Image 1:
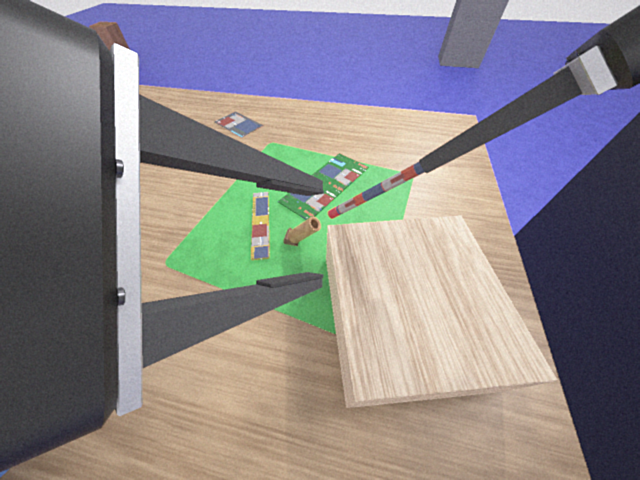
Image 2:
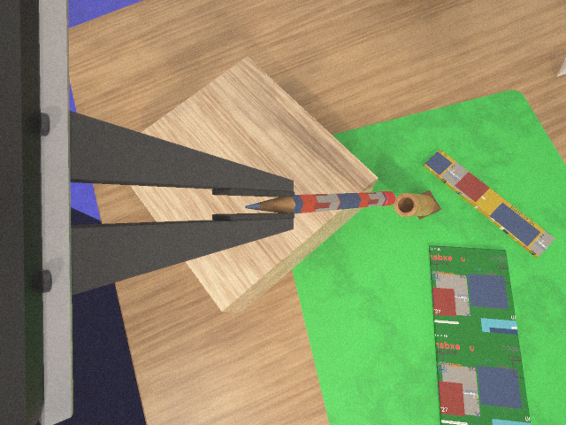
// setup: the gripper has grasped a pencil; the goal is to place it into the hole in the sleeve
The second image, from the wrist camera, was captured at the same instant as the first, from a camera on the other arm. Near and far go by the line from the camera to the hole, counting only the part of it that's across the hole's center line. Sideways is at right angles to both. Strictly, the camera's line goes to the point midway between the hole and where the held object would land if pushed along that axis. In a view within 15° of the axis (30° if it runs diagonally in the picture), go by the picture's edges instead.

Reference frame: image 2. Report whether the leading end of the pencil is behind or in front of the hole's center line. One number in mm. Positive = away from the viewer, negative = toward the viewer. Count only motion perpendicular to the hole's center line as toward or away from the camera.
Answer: 0.6

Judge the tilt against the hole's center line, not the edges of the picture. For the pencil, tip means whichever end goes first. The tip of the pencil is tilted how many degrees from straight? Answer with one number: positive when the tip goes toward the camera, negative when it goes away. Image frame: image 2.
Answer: +3°

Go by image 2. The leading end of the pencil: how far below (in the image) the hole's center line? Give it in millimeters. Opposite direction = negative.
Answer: -4.4

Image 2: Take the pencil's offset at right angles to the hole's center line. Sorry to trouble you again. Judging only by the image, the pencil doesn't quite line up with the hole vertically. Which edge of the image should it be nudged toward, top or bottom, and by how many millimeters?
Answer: Bottom, 4.4 mm
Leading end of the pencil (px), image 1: (330, 215)
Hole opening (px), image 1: (315, 223)
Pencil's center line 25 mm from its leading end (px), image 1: (348, 205)
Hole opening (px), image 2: (405, 204)
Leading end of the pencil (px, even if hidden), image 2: (389, 198)
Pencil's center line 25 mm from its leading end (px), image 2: (370, 199)
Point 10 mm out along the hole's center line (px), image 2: (400, 204)
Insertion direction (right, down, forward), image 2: [0.66, -0.01, 0.75]
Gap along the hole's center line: 28.4 mm
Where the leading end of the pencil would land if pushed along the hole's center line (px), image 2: (404, 199)
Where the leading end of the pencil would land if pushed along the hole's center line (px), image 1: (313, 225)
